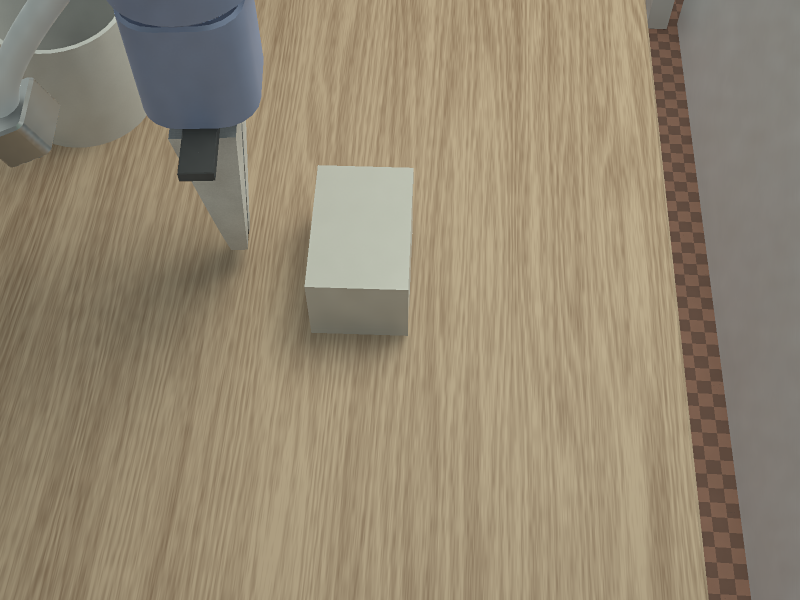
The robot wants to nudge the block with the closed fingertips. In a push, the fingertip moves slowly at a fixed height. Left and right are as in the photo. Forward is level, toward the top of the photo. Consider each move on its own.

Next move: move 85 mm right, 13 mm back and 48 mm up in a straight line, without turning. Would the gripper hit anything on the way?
Yes.

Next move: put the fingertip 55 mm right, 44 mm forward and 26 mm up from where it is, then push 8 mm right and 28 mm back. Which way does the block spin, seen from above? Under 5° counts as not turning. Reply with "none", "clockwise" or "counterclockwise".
none

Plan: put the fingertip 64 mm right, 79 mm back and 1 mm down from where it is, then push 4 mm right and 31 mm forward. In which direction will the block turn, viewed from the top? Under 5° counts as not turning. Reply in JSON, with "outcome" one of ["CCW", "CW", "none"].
{"outcome": "none"}

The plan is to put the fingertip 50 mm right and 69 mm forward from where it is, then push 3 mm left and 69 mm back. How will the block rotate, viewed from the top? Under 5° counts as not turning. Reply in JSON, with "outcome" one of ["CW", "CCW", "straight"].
{"outcome": "CCW"}

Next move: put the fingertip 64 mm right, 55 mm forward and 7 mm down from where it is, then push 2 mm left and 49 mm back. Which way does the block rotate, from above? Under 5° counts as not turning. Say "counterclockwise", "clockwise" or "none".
counterclockwise

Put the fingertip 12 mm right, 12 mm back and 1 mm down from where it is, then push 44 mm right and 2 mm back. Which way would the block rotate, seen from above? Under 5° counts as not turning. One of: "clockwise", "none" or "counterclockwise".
none
